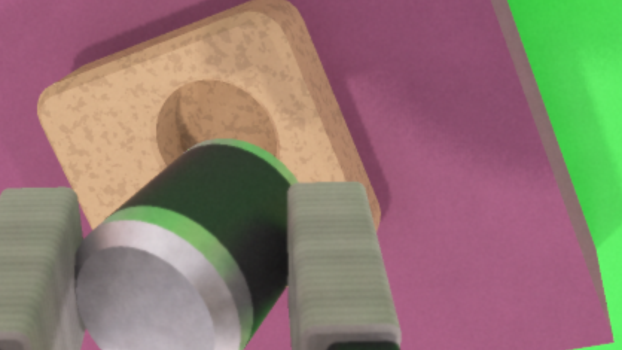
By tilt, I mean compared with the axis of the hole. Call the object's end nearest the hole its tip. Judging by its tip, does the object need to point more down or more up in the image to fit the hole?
down
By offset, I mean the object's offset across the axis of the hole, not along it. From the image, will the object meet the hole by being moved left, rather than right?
Yes
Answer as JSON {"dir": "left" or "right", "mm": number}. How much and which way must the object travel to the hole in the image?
{"dir": "left", "mm": 16}
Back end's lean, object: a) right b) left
b
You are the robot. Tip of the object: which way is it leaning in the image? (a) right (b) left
a
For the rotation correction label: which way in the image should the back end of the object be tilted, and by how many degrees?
Right, 8°
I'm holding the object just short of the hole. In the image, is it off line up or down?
up
